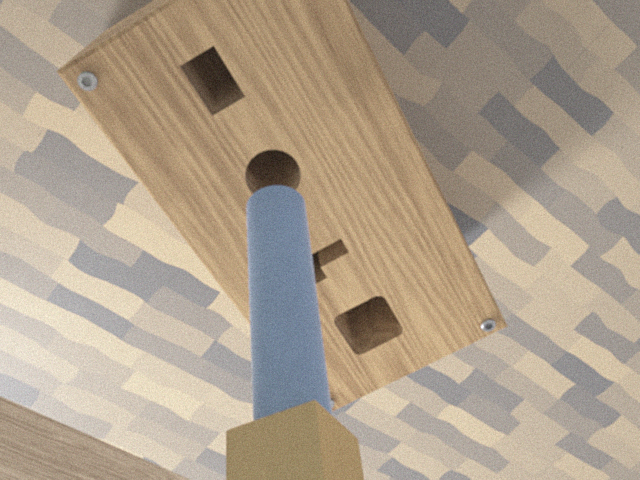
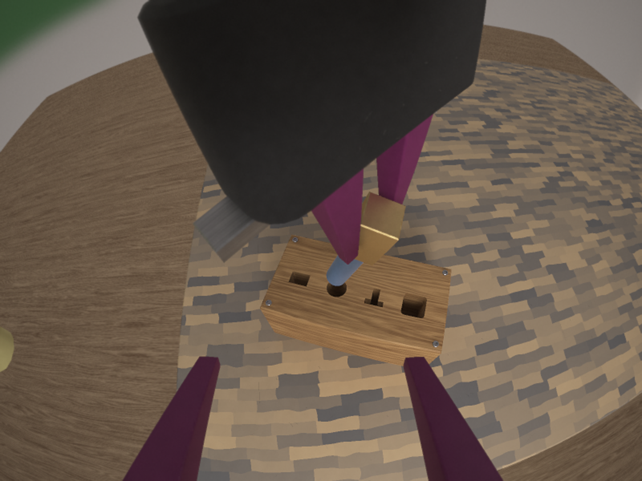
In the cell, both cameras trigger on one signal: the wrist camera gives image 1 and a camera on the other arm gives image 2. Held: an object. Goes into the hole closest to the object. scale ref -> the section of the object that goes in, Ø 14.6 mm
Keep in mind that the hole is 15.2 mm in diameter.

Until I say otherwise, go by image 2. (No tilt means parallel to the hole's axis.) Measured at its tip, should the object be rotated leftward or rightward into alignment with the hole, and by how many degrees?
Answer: Rightward, 13°
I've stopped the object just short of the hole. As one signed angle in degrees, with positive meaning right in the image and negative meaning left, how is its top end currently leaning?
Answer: 13°
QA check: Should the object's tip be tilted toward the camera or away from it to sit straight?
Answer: The tip should be tilted 13° toward the camera.
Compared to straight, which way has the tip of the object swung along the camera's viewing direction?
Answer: Away from the camera
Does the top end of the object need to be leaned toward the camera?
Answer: No
